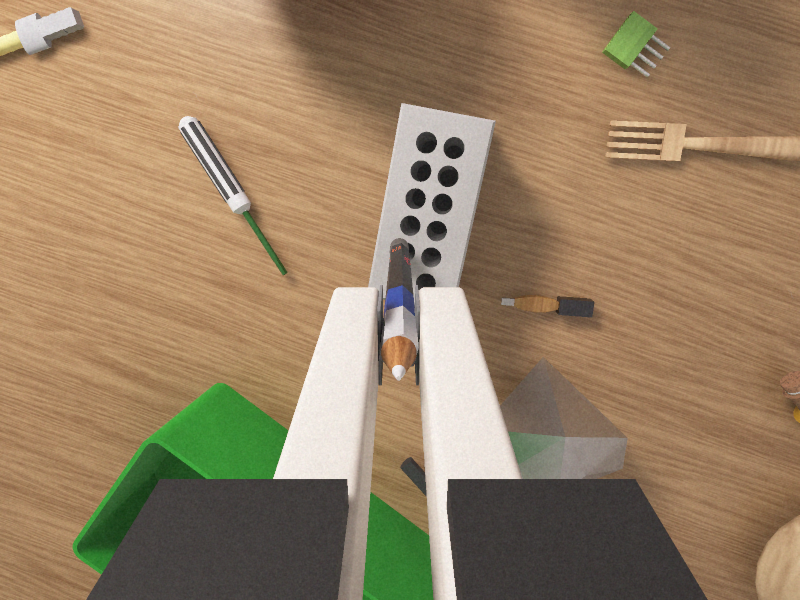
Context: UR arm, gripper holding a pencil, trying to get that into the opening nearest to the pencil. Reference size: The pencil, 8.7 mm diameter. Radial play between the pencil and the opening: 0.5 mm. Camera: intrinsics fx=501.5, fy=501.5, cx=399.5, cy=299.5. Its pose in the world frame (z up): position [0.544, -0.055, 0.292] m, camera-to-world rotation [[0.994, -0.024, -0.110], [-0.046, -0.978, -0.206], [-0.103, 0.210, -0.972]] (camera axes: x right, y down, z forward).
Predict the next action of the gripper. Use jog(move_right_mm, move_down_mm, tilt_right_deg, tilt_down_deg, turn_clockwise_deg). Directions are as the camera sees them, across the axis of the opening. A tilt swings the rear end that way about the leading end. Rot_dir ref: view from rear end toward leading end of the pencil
jog(2.1, 3.0, -6, -3, 0)
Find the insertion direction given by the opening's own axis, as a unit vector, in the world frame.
[0.00, 0.00, -1.00]
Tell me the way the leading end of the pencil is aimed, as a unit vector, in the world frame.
[-0.10, 0.06, -0.99]
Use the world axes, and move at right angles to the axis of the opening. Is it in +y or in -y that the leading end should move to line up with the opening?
-y
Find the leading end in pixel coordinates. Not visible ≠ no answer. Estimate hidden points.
[399, 247]
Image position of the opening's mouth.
[405, 252]
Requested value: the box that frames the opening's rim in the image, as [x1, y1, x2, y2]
[395, 242, 415, 262]
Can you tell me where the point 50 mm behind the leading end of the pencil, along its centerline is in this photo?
[399, 269]
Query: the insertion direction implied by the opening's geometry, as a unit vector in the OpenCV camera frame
[0.10, -0.21, 0.97]
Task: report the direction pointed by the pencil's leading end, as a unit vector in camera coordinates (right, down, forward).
[0.00, -0.27, 0.96]
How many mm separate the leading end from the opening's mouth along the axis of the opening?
Hard to tell when looking along the axis: probably 0 to 9 mm. A side view would help.
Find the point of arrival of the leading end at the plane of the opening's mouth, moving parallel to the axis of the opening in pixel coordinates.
[400, 245]
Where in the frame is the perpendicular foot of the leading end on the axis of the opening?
[403, 253]
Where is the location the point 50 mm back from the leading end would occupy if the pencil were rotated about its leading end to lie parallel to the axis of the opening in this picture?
[385, 261]
